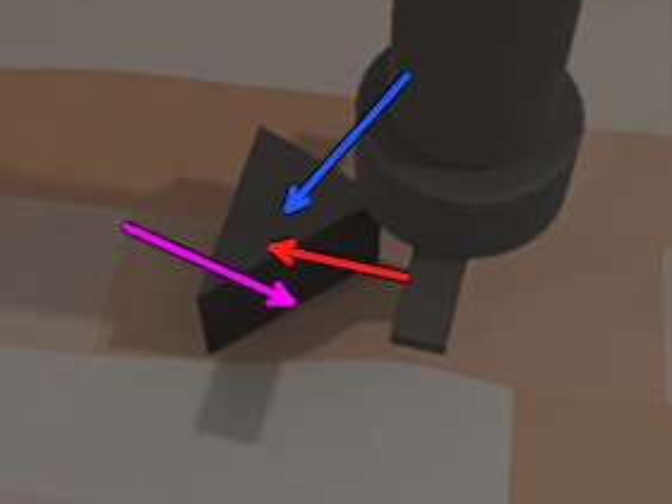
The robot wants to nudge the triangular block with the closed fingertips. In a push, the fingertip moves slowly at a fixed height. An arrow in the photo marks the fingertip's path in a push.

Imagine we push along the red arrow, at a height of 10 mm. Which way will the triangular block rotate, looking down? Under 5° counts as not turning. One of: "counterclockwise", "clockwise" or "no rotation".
counterclockwise
